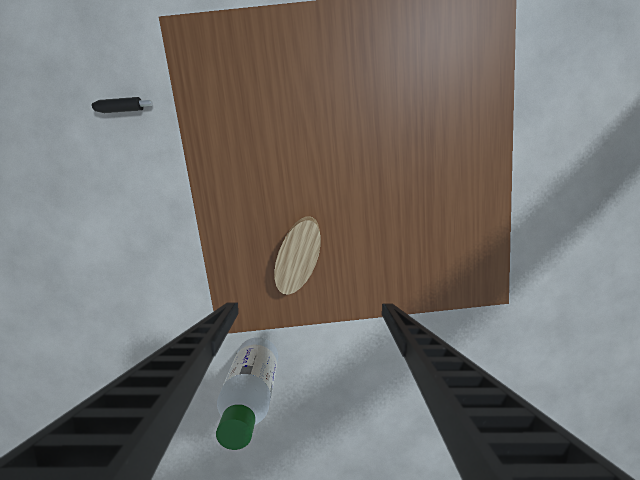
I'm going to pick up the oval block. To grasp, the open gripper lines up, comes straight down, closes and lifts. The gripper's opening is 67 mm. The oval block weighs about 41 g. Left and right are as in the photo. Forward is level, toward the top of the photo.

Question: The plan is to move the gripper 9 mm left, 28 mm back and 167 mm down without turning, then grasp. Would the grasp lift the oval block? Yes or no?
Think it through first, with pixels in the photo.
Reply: Open fingertips: (269, 265) and (335, 266)
Their height above the table: 12 mm
Way in: clear.
The fingers overlap it by 18 mm from their tips.
Width at the pads: 35 mm
Once gripped, the pads press on it about 10° from head-on.
Weight: about 41 g
Center of mass: (298, 254), 13 mm horizontally from the middle of where it's gripped
The pads can hold that.
Answer: Yes

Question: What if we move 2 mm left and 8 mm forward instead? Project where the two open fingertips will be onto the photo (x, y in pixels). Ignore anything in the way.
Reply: (232, 292) and (377, 293)
